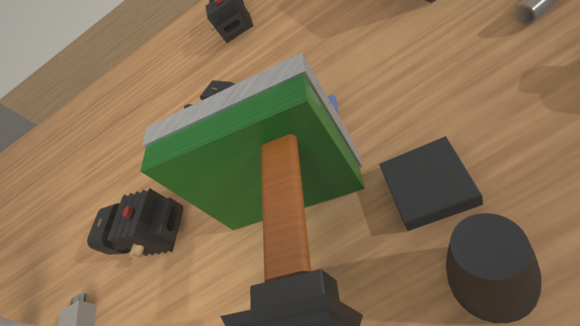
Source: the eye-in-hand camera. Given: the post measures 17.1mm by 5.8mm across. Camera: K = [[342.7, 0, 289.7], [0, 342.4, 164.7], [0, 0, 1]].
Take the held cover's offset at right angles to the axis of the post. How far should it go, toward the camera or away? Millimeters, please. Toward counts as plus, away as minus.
-3.8 mm
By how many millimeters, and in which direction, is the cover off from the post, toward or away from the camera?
3.8 mm toward the camera
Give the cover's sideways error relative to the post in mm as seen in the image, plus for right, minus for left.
+1.8 mm
